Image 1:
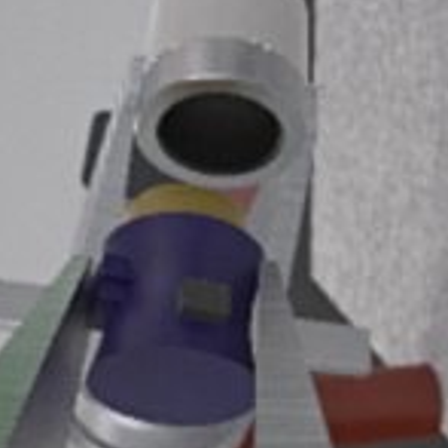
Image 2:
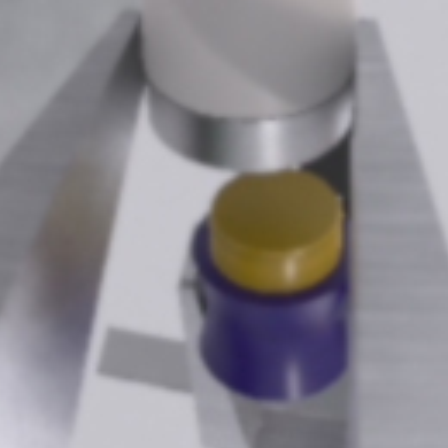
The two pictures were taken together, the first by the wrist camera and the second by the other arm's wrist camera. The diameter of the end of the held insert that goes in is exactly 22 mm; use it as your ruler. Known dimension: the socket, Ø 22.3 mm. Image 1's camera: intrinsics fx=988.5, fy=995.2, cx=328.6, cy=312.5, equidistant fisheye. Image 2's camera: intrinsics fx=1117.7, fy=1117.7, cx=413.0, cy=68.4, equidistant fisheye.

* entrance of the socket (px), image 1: (220, 136)
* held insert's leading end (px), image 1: (187, 220)
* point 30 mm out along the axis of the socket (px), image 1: (210, 272)
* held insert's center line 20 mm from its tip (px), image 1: (179, 317)
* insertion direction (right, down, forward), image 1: [-0.01, -0.86, 0.51]
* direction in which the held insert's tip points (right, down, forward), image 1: [-0.01, -0.86, 0.51]
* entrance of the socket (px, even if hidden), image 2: (249, 108)
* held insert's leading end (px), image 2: (275, 206)
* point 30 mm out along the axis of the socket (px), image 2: (251, 246)
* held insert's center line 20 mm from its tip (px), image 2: (275, 291)
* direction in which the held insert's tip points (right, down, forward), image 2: [0.08, -0.82, -0.57]
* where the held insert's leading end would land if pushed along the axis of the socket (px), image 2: (275, 122)
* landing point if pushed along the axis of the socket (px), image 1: (194, 144)
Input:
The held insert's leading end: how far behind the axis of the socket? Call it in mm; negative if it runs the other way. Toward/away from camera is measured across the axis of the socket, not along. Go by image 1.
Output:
+3
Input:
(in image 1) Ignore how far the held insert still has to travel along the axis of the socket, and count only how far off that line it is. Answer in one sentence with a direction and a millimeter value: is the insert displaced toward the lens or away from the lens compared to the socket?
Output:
It is displaced 3 mm away from the lens.
